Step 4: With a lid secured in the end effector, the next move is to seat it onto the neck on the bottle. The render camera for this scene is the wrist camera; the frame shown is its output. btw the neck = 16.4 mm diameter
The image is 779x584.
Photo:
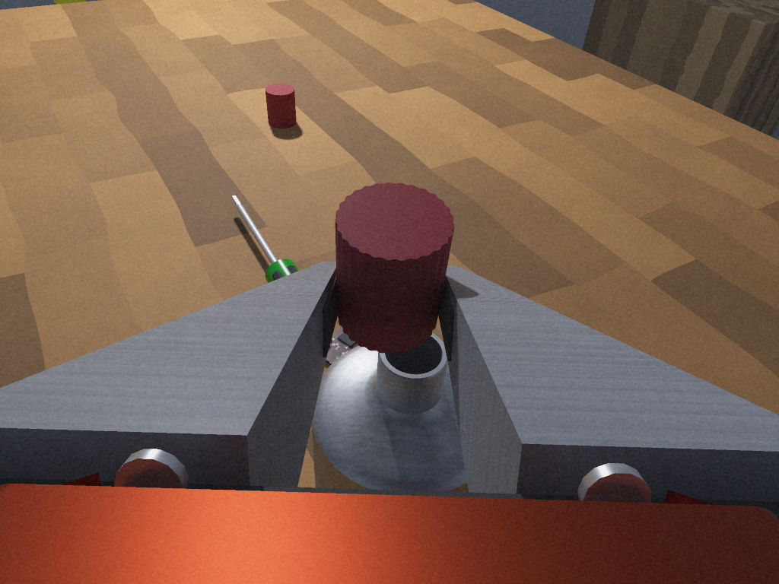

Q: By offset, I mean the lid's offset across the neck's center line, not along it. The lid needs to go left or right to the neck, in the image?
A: Right

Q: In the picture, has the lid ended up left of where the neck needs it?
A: Yes

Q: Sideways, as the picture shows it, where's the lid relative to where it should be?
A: Too far left

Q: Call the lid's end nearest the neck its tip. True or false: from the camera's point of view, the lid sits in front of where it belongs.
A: True

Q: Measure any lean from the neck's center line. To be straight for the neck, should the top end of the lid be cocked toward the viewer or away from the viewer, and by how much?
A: Away from the viewer, 5.4°

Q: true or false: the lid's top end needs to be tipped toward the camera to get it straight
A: false

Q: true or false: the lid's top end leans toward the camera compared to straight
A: true
